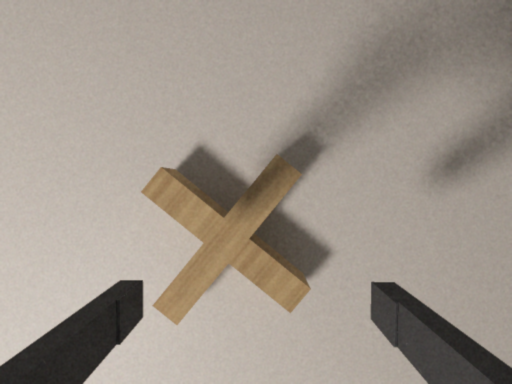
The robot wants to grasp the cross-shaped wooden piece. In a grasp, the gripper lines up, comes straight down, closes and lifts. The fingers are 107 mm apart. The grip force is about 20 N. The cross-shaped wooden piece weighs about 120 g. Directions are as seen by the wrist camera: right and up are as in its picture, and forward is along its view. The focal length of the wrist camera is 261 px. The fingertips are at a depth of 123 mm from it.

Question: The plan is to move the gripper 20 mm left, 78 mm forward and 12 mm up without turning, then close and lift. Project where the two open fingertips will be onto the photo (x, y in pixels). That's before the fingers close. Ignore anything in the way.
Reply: [160, 241] and [299, 242]

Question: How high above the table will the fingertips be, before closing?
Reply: 18 mm

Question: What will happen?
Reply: It's held firmly, and lifts cleanly.
